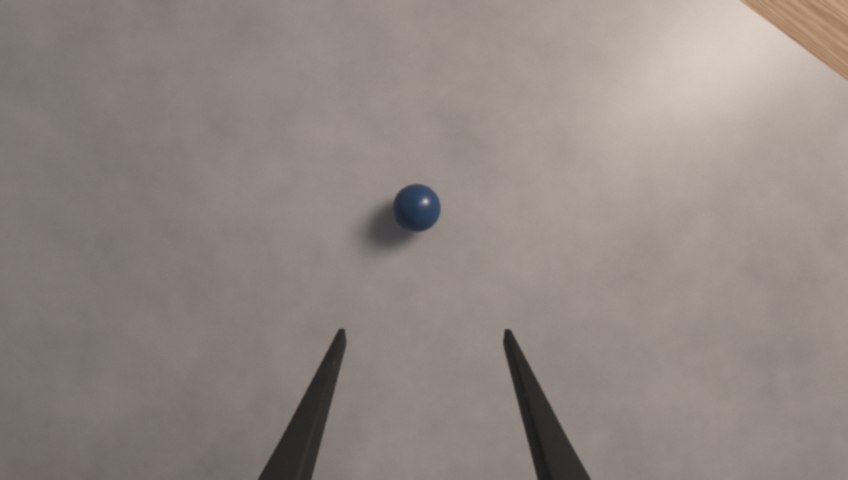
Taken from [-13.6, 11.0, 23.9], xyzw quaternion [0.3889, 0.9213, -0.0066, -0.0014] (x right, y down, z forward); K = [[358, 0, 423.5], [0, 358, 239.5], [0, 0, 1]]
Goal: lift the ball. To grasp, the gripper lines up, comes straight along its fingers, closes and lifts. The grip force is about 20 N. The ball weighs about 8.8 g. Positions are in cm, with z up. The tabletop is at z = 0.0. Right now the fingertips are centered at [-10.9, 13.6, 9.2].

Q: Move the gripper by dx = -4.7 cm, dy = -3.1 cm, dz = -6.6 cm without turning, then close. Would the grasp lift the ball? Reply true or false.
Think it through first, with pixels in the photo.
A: Open fingertips: [387, 215] and [496, 215]
Their height above the table: 2.5 cm
Way in: clear.
The fingers overlap it by 0.4 cm from their tips.
They meet a corner or a slope.
That's too steep for friction to hold.
Answer: false
